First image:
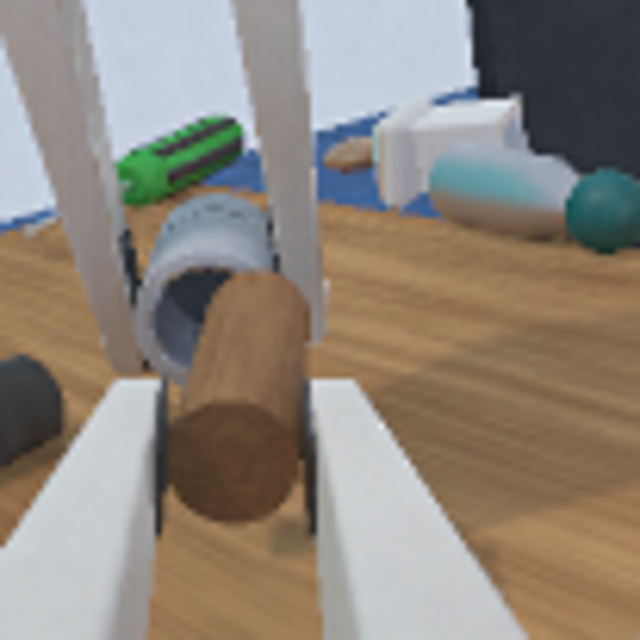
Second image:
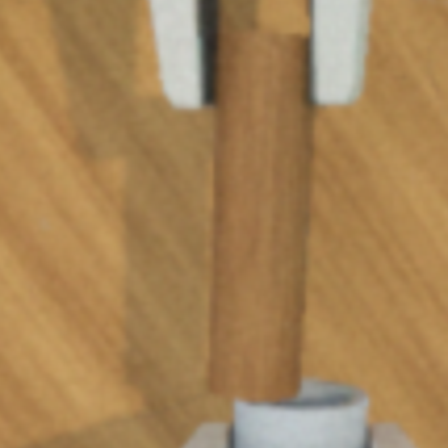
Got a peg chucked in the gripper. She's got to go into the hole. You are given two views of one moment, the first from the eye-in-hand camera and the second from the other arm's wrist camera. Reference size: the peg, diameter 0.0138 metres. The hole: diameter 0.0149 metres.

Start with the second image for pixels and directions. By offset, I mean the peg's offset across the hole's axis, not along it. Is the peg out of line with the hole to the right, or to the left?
left
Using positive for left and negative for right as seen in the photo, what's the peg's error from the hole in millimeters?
+7.0 mm
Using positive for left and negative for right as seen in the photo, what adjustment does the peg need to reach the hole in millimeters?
-7.0 mm
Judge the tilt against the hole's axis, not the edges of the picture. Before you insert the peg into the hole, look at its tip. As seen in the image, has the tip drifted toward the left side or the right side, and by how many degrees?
The left side, 2 degrees
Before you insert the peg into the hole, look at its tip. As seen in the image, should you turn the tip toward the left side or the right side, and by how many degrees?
The right side, 2 degrees
